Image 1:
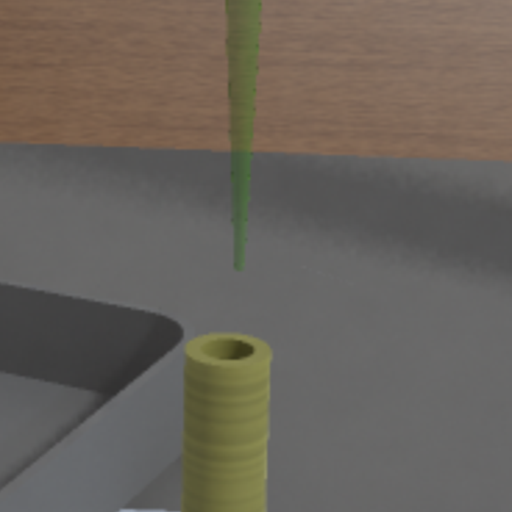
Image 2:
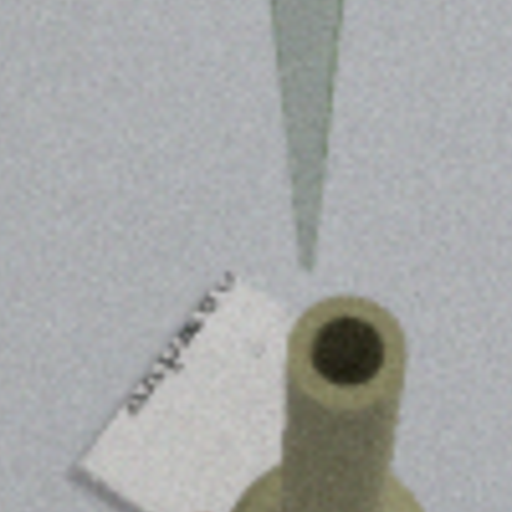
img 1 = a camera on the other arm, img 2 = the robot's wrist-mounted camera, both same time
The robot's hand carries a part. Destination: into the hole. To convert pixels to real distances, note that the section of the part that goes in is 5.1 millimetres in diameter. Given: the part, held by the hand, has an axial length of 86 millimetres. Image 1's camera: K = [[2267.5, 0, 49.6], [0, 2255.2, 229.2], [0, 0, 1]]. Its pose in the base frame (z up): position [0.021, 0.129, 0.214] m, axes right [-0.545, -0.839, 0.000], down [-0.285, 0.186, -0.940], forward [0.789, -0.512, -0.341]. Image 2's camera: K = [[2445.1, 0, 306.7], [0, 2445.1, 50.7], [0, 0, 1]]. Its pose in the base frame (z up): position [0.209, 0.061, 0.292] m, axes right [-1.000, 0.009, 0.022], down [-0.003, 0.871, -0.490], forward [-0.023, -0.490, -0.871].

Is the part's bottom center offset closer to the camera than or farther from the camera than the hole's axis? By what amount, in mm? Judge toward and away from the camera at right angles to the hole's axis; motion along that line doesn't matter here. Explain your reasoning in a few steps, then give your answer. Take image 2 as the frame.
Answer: Image 2: bottom at [307, 265], hole at [347, 351]
Image 1: bottom at [239, 269], hole at [227, 349]
Let g be the gap along the axis, d the offset away from image 2's camera, and s the offset to the right in image 2
s ≈ -3.5 mm
In image 2 it looks 6.0 mm out along the axis: 0.38 g + 0.92 d + 0.02 s = 6.0
In image 1 it looks 8.8 mm out along the axis: 0.92 g + 0.21 d - 0.33 s = 8.8
Solving: g = 7.5 mm, d = 3.5 mm
Final answer: Farther, 3.5 mm

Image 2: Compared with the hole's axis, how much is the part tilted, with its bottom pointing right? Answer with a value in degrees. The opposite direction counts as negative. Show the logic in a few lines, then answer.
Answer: Bottom at [307, 265]
30 mm back along its center line: [307, 70]
If it were straight, that would be at [317, 70]
The difference has a component of 10.2 px left
At about 15.7 px/mm, that's 10.2 / 15.7 = 0.6 mm
Its upper end leans asin(0.6 / 30) = 1° that way, so its bottom points right
Final answer: +1

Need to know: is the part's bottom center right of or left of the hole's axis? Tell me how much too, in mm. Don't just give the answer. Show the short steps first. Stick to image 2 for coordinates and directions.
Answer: Bottom at [307, 265], hole at [347, 351]
Gap along the axis ≈ 7.5 mm
Pushed straight in, it lands at [305, 306]
Its miss has a component of 45.2 px left
Scale that way ≈ 13.04 px/mm
Offset = 45.2 / 13.04 = 3.5 mm
Final answer: Left, 3.5 mm

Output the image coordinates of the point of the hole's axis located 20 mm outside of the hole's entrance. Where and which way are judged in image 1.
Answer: [232, 175]

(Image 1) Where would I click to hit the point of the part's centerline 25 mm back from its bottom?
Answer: [242, 49]

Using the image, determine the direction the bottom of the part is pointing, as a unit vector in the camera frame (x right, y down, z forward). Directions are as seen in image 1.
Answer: [0.01, 0.95, 0.32]

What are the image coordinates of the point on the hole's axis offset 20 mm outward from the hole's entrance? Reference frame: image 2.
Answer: [357, 240]

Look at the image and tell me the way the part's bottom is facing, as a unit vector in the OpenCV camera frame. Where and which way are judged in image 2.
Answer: [0.00, 0.49, 0.87]

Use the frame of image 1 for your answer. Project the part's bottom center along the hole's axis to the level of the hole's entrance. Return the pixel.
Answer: [237, 332]

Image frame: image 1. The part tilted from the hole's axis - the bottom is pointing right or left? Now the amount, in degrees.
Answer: Right, 1°

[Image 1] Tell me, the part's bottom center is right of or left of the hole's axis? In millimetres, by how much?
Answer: Right, 1.0 mm

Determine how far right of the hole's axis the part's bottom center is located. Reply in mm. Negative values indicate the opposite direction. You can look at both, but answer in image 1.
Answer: +1.0
